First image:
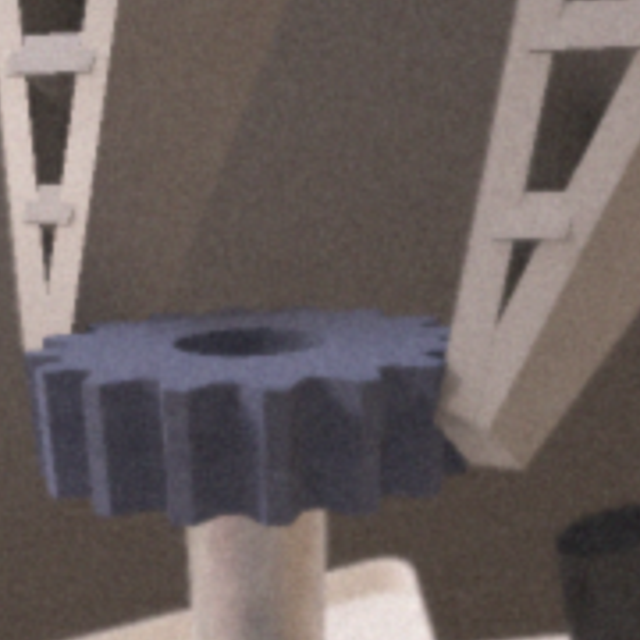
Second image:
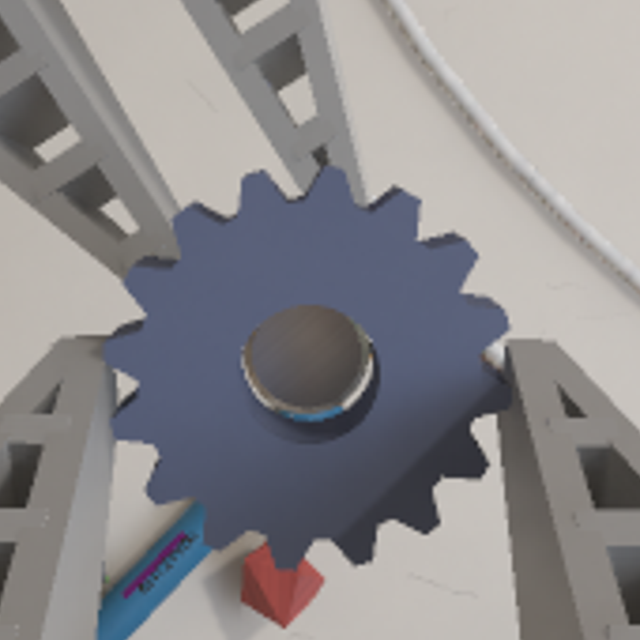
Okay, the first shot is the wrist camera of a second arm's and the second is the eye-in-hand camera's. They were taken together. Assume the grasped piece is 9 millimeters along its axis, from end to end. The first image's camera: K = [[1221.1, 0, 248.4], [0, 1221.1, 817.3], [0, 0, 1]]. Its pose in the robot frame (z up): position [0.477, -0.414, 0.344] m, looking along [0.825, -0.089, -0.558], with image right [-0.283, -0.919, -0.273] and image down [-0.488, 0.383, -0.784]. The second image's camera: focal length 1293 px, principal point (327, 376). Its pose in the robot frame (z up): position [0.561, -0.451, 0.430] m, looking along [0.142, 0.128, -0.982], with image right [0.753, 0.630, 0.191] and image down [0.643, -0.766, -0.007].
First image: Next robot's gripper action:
It's lined up and straight, so slide it straight on.
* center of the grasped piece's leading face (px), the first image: (253, 460)
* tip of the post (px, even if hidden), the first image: (254, 475)
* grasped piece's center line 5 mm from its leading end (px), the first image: (251, 399)
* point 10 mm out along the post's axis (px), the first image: (250, 350)
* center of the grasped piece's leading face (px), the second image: (308, 356)
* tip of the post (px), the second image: (306, 354)
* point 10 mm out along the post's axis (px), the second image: (307, 373)
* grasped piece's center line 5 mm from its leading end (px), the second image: (308, 366)
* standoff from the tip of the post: 1 mm
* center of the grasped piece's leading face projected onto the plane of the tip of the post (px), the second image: (307, 354)
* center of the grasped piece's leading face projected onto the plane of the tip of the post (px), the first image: (253, 475)
